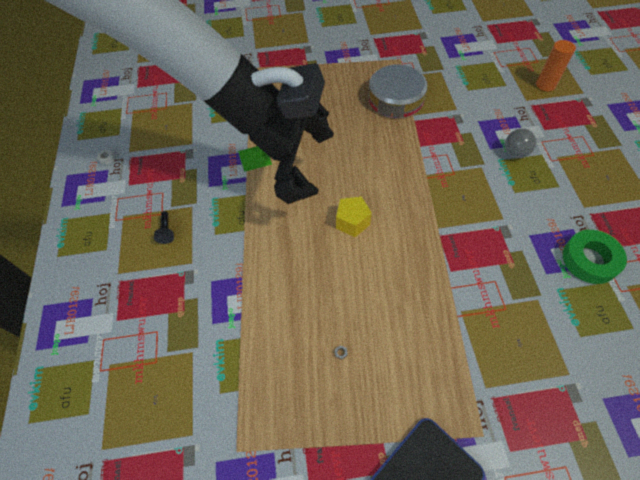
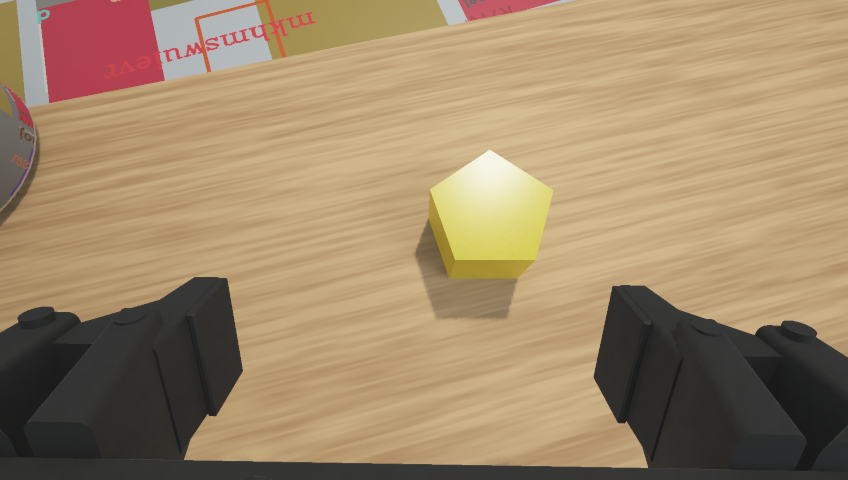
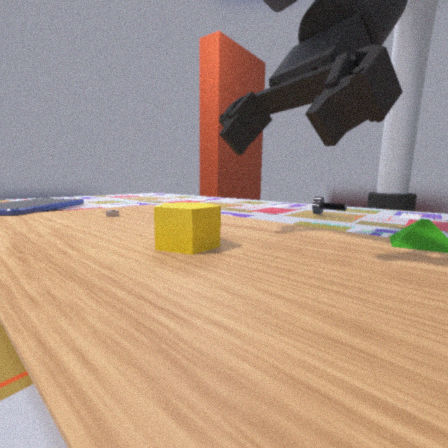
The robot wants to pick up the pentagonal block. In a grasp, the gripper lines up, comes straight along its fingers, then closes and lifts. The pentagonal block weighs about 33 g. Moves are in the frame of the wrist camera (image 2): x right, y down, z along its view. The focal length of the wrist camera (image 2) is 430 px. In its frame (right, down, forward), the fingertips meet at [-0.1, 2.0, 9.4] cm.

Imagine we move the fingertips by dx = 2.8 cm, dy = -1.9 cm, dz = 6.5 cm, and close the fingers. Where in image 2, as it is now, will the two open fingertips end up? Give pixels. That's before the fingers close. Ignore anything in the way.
[388, 240] and [604, 244]

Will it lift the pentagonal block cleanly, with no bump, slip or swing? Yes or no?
Yes
